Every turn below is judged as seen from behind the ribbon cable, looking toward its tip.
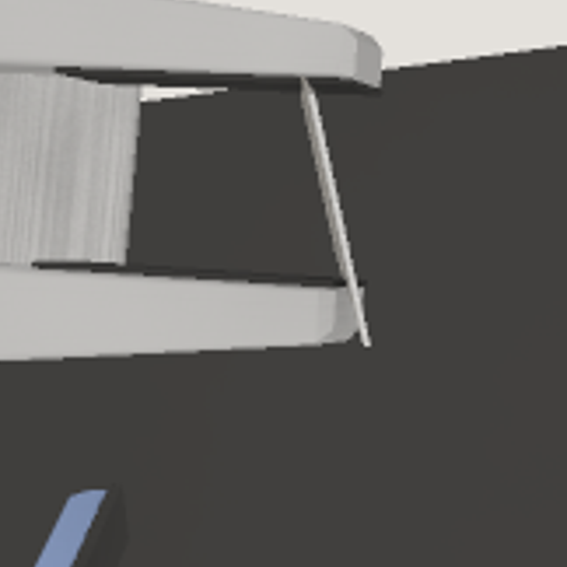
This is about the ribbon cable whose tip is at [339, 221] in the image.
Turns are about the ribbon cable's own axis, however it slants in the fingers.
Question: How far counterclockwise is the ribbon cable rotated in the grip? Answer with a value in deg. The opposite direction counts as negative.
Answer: -18
